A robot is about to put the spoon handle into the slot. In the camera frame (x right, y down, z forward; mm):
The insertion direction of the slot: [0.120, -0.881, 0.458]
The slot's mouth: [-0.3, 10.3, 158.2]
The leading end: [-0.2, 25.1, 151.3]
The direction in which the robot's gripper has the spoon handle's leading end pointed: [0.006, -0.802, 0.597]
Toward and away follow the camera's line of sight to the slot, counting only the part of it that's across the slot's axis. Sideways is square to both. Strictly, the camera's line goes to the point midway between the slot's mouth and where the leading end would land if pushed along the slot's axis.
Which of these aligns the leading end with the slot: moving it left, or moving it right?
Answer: left
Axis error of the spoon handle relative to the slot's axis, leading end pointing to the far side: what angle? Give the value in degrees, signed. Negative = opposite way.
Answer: 10
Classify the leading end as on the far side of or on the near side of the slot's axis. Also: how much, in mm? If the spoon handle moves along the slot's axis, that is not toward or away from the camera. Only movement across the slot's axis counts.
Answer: far side, 1 mm
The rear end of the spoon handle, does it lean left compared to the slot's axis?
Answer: no
